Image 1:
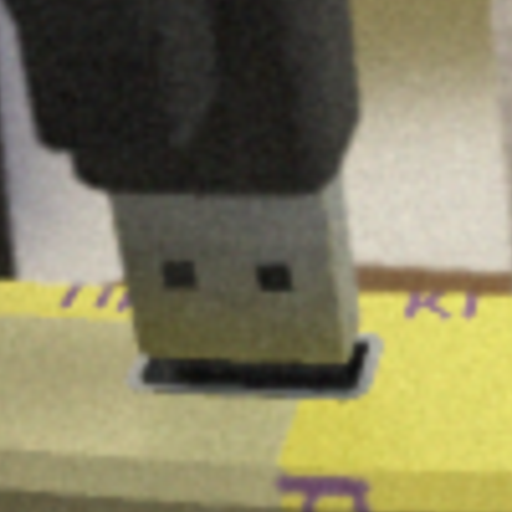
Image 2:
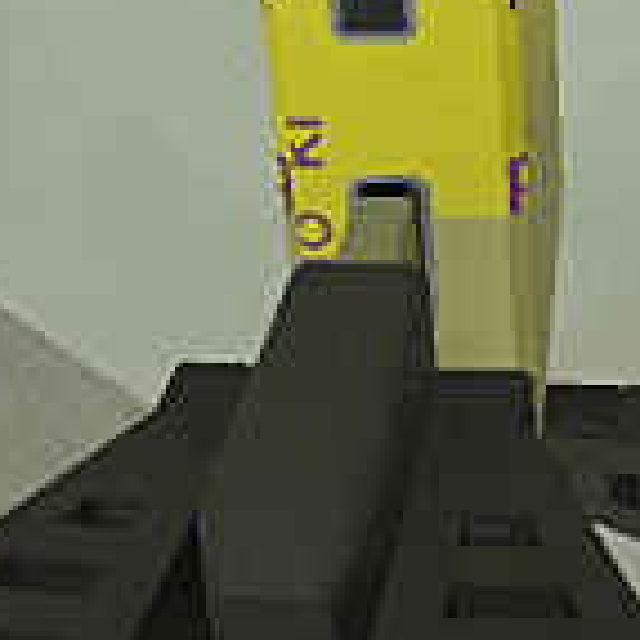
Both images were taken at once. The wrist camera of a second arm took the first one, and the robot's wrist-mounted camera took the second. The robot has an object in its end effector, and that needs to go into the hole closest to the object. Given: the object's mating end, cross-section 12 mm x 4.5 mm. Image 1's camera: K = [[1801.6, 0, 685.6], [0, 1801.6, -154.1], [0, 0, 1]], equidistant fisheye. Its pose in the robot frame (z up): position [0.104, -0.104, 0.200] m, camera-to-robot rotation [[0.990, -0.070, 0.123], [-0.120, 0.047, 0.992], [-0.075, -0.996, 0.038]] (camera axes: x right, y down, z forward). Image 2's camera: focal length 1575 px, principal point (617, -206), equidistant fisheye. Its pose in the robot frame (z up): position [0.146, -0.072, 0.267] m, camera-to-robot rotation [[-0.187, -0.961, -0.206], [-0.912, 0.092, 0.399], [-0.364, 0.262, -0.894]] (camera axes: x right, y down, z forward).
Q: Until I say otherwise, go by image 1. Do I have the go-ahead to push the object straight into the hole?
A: Yes. It's lined up and straight, so guide it straight in.
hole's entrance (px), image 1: (254, 362)
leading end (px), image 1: (251, 340)
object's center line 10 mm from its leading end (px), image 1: (225, 185)
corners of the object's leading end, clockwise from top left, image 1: (160, 314), (363, 321), (348, 367), (138, 359)
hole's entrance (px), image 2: (393, 254)
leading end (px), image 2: (390, 263)
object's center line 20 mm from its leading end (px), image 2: (349, 407)
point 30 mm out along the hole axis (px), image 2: (327, 482)
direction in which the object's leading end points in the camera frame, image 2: [0.01, -0.21, 0.98]
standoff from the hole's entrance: 0.0015 m
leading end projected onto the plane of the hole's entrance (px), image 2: (393, 254)
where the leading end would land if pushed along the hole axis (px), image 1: (254, 362)
